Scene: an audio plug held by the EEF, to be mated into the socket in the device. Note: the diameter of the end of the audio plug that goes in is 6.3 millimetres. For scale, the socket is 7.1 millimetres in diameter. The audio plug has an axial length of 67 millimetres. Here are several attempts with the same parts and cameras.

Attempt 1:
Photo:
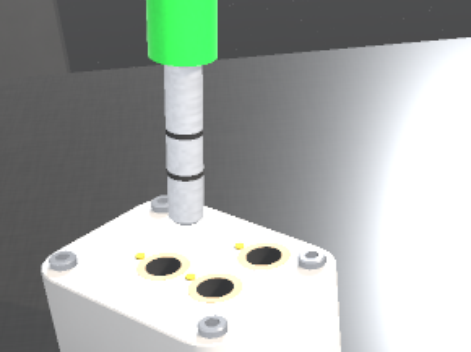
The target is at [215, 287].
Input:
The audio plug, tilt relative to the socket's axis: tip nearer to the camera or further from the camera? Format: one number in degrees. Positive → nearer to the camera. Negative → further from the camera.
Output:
+1
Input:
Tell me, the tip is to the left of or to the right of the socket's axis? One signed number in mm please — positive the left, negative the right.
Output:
+3.5
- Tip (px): [186, 219]
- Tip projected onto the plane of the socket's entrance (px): [195, 284]

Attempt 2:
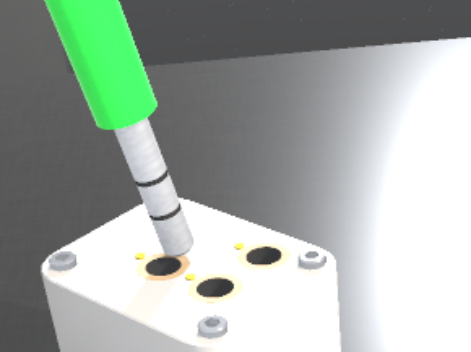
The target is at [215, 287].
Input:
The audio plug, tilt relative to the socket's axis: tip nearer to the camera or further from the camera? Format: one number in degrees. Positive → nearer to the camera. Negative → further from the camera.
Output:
-2
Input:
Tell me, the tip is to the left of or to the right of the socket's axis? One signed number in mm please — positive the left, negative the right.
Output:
+5.5
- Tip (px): [180, 249]
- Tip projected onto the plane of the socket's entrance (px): [181, 252]

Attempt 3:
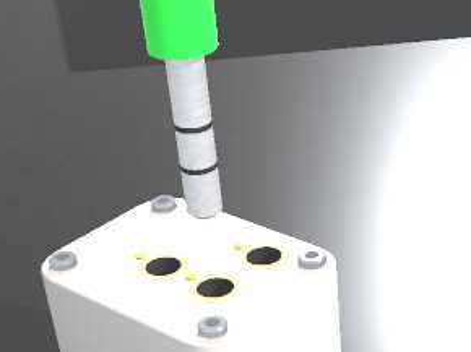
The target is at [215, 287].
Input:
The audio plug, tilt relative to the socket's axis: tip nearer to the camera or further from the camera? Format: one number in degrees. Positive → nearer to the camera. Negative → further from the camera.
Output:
0
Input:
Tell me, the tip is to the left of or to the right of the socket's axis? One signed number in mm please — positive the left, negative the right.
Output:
0.0
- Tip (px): [205, 213]
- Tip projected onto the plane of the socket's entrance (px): [215, 287]

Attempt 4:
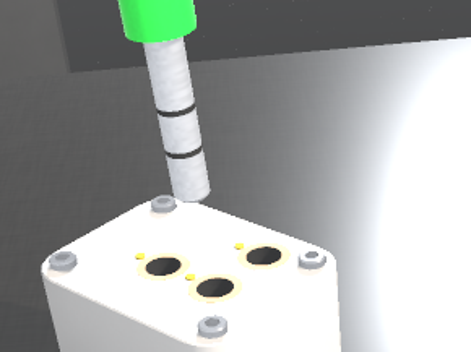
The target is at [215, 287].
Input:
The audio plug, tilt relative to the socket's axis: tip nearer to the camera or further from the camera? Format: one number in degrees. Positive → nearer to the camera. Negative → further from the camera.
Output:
-1
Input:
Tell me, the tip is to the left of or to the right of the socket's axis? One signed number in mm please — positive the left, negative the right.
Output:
+1.8
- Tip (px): [192, 197]
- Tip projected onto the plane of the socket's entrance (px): [206, 291]

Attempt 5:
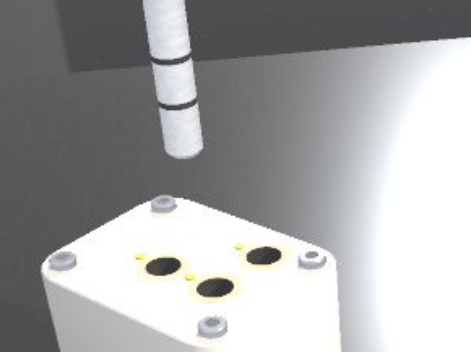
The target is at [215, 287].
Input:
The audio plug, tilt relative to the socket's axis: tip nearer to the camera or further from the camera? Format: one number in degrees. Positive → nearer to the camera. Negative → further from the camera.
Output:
0
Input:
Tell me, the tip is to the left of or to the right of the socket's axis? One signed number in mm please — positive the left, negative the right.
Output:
+2.0
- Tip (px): [185, 153]
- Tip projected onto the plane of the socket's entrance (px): [204, 293]

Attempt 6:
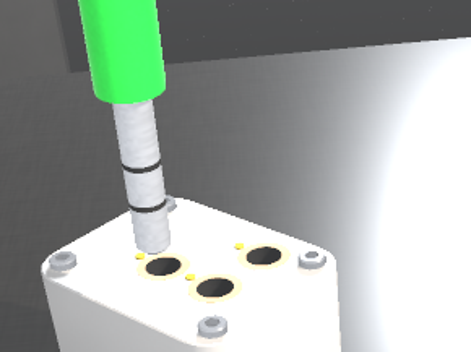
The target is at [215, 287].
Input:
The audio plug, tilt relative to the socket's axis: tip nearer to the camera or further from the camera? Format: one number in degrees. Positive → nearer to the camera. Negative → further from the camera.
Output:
-3
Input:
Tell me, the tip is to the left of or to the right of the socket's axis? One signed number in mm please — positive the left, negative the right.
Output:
+9.7
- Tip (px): [154, 247]
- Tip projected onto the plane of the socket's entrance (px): [163, 303]

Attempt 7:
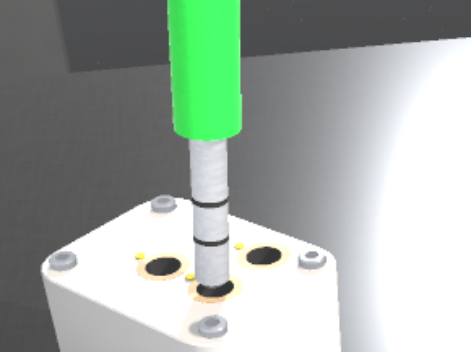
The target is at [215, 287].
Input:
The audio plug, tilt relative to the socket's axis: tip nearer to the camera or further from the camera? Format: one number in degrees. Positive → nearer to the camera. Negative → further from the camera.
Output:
+1
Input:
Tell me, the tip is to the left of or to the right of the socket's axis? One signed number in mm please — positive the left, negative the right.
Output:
+0.3
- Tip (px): [212, 281]
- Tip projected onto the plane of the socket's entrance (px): [213, 288]

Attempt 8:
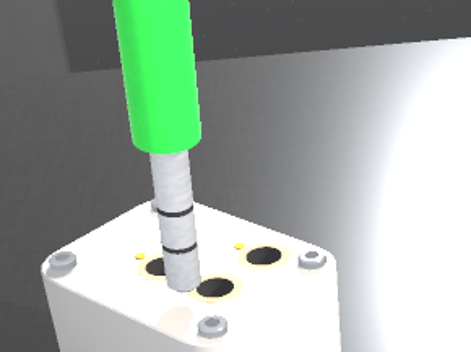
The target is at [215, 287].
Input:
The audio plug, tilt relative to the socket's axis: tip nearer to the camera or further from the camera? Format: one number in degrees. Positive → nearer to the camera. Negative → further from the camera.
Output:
-4
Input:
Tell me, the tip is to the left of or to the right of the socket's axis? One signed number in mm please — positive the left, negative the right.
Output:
+5.5
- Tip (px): [184, 285]
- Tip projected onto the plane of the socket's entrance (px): [186, 296]
